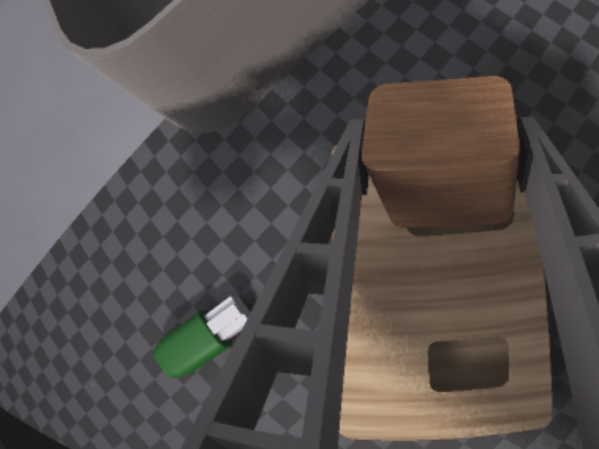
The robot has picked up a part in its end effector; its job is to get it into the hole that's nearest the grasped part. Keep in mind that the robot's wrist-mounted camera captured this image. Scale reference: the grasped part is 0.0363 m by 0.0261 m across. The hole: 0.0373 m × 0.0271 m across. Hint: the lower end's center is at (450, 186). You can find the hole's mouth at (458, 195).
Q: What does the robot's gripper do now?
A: Swing the part's upper end 5° right and 18° down in the image, pivoting on its lower end. Roll it 3° counterclockwise, as seen from its upper end. Move the part 3.0 mm right. Then slide it straight in.
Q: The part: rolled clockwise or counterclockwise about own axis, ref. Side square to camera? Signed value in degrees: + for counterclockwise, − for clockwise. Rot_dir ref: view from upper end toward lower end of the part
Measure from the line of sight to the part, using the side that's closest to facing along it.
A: -8
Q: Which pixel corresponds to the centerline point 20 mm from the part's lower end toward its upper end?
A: (444, 152)
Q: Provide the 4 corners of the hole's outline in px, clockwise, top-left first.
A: (402, 160), (507, 153), (515, 228), (405, 237)
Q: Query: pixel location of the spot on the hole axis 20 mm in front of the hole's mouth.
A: (460, 186)
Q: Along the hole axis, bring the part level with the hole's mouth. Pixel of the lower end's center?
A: (449, 196)
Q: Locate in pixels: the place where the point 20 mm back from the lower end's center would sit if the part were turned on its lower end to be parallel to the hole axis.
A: (452, 175)
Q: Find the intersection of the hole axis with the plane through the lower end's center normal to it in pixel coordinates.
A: (460, 185)
